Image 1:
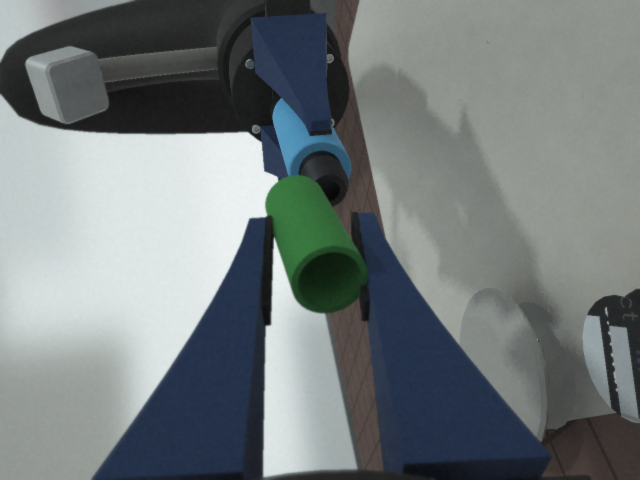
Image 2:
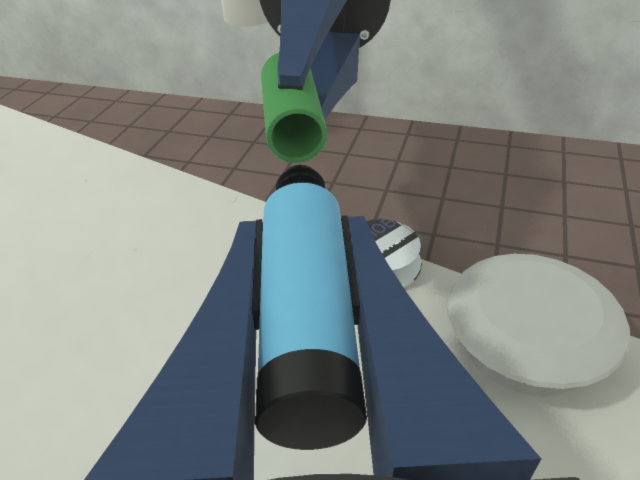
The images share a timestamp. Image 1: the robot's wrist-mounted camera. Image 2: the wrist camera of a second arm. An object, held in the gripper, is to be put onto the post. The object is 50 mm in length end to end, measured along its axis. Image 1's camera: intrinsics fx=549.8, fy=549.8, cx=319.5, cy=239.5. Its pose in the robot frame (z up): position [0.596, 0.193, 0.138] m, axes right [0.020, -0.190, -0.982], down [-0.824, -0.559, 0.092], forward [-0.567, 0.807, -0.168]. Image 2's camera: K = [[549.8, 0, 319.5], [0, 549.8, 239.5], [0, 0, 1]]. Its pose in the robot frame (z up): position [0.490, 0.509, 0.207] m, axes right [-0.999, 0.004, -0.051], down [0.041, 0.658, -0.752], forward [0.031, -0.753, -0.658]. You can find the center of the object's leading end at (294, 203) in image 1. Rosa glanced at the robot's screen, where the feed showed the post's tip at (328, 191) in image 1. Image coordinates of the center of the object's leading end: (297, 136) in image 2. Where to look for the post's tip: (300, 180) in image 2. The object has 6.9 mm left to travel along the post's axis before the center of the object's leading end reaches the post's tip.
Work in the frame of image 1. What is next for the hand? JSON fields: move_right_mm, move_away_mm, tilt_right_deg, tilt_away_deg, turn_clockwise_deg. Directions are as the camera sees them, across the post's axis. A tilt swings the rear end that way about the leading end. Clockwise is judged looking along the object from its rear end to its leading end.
{"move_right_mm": 12.2, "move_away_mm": 3.7, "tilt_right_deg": -4, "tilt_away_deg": 3, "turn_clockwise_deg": 0}
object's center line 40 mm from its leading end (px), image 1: (321, 261)
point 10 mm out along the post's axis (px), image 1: (334, 204)
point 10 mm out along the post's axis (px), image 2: (299, 163)
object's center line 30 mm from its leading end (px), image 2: (290, 97)
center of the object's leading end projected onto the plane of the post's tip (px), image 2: (297, 148)
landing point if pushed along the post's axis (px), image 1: (292, 194)

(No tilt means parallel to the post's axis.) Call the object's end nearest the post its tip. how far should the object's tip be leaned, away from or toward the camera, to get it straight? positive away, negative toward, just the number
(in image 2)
+3°

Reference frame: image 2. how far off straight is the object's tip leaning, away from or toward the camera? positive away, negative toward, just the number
-3°
